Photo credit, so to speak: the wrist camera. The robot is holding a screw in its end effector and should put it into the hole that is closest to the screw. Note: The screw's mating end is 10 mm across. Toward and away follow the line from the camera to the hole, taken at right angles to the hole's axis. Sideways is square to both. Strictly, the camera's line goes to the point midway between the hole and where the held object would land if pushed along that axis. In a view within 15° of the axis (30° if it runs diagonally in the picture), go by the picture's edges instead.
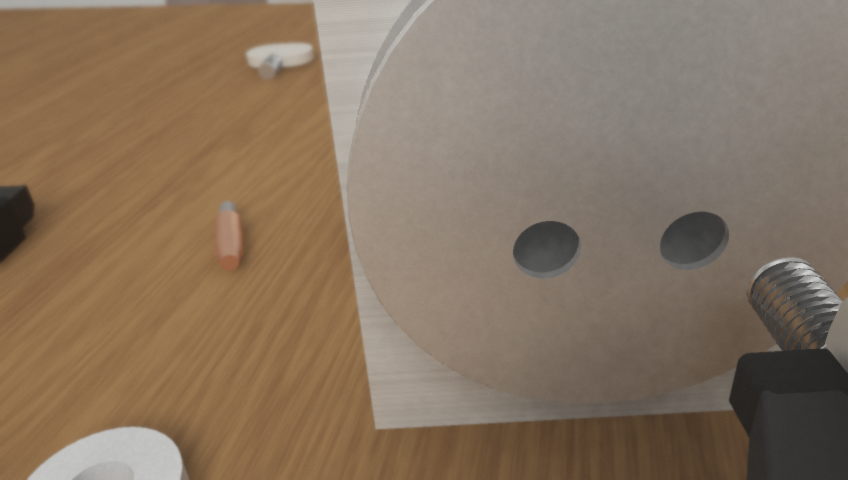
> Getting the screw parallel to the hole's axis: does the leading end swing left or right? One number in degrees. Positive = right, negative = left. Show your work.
Leading end at [780, 284]
10 mm back along its center line: [814, 328]
If it were straight, that would be at [815, 328]
The difference has a component of 1.5 px left
At about 8.25 px/mm, that's 1.5 / 8.25 = 0.2 mm
Its back end leans asin(0.2 / 10) = 1° that way, so its leading end points right
Final answer: -1
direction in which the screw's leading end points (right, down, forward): [0.01, -0.52, 0.85]
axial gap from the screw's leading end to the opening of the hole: 12.9 mm
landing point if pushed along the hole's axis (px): [743, 238]
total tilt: 1°
